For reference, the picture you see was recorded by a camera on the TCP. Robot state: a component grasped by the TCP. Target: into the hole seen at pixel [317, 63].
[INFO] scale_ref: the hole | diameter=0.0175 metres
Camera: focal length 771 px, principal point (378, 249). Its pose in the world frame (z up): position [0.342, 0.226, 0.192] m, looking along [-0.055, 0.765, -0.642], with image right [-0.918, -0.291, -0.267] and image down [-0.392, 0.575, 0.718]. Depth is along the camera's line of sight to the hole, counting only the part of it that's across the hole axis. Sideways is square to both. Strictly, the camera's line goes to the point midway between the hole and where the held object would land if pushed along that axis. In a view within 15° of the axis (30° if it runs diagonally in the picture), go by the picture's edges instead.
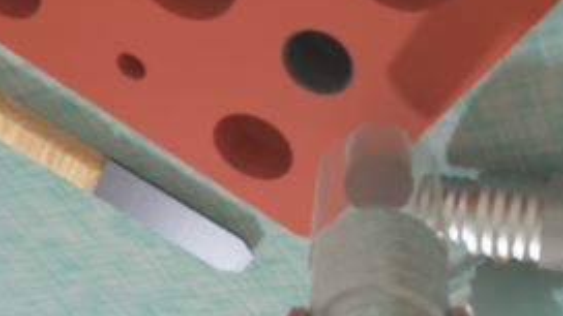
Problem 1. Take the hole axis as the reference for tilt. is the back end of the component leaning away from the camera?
no

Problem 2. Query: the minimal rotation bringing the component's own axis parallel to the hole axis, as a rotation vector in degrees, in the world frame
[-15, 11, 0]

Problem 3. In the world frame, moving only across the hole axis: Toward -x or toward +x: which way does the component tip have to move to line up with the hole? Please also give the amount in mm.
+x, 22.4 mm

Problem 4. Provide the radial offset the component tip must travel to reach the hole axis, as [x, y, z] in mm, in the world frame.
[22.4, -12.2, 0.0]

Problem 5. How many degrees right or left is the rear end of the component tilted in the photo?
10° right.

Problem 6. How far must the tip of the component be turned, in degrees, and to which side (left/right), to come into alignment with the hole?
10 degrees, right

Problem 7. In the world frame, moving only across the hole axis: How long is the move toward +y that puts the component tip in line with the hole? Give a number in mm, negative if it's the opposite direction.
-12.2

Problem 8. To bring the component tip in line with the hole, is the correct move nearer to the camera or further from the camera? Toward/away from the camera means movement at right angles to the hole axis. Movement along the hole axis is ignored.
Nearer

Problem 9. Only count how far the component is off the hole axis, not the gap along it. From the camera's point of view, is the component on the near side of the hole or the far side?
The far side.

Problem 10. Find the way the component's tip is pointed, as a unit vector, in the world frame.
[0.19, 0.26, -0.95]

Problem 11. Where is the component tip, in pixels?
(378, 148)

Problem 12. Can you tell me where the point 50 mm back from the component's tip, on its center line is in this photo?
(378, 267)

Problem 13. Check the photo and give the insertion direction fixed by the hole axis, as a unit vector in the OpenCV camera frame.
[0.27, -0.72, 0.64]

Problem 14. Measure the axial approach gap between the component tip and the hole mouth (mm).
6.5 mm

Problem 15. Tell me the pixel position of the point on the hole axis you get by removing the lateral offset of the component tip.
(309, 78)

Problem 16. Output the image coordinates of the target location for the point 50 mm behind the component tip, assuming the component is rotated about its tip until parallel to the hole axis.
(317, 293)
